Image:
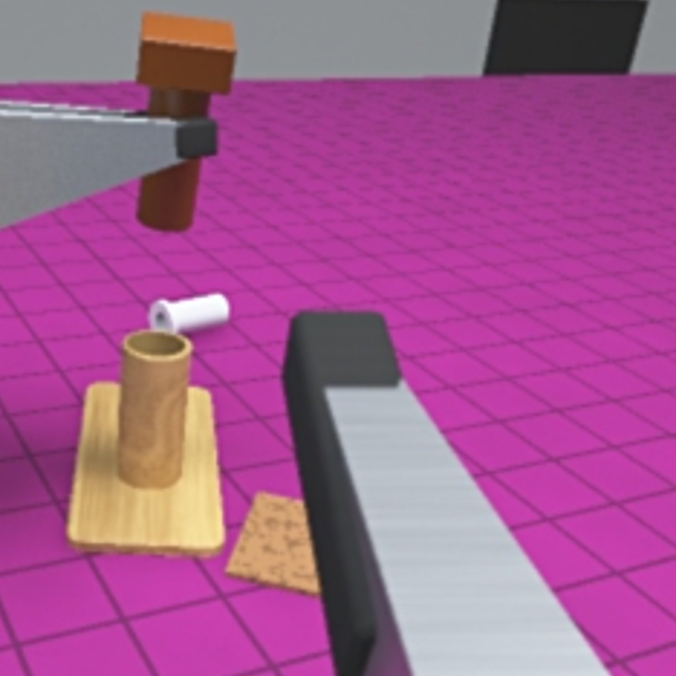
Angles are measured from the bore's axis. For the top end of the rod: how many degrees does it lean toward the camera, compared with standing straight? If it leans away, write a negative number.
+8°
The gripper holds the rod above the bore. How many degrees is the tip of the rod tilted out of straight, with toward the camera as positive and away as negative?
-8°
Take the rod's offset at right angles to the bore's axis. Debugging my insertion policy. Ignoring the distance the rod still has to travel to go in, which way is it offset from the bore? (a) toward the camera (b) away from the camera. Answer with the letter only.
a
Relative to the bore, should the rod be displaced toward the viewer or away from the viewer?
Away from the viewer
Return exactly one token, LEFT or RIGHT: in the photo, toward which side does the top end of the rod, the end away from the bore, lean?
RIGHT
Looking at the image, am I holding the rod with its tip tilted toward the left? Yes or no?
Yes
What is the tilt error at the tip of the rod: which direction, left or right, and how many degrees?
Left, 3°
